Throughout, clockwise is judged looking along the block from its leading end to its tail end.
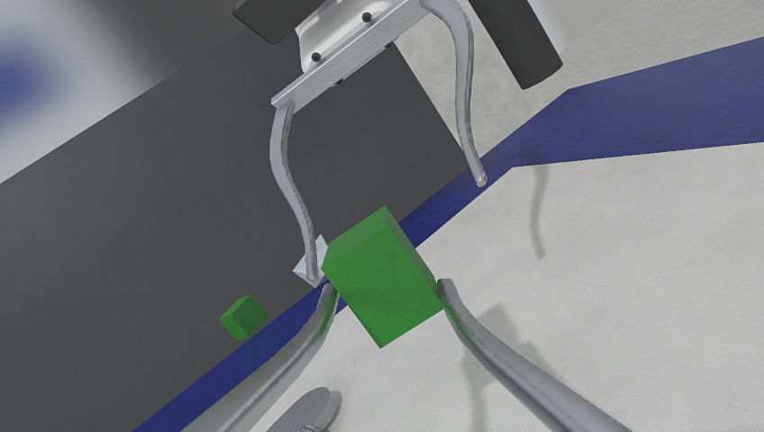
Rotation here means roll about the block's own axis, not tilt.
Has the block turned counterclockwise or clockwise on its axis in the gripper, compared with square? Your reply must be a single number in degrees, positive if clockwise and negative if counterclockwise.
32
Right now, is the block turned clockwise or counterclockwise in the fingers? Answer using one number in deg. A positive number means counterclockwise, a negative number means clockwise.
-32
